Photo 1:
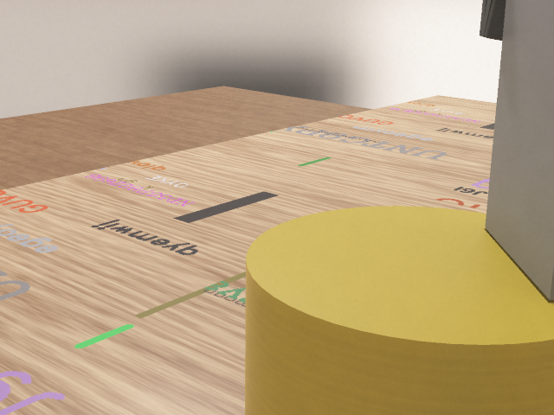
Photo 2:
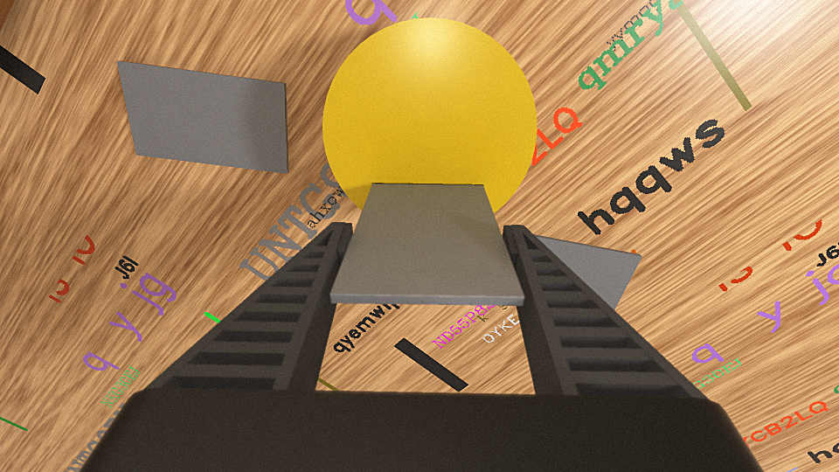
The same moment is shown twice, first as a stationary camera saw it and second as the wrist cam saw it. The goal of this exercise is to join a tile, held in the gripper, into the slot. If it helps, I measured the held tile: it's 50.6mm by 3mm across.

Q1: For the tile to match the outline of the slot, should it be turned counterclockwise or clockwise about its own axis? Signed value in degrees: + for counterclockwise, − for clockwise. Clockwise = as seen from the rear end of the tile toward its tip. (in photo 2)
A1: 0
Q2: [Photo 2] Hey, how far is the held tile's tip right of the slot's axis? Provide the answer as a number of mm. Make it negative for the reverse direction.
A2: 0.1
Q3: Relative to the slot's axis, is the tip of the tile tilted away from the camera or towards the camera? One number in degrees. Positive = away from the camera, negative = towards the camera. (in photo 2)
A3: 0
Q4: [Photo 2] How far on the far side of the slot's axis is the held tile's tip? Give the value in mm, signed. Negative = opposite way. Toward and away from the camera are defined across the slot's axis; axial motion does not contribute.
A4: 0.1
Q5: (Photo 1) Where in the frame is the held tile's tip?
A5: (519, 260)
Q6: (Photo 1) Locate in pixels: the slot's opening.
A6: (518, 261)
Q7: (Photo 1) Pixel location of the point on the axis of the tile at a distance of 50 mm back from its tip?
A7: (540, 57)
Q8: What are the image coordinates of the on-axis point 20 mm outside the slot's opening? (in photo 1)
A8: (527, 183)
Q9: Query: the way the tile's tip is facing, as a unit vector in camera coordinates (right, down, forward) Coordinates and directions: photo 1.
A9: [-0.01, 0.96, 0.29]
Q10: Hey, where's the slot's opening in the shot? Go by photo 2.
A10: (427, 187)
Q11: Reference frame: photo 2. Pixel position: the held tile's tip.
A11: (427, 187)
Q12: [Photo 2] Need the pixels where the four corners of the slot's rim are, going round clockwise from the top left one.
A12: (371, 182), (483, 184), (483, 191), (372, 189)
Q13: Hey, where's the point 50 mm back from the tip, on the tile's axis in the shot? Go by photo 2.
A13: (427, 236)
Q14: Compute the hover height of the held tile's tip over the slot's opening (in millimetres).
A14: 0.3 mm
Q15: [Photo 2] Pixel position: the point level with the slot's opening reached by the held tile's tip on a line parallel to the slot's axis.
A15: (427, 187)
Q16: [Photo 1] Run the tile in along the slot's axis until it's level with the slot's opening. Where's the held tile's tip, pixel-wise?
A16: (519, 261)
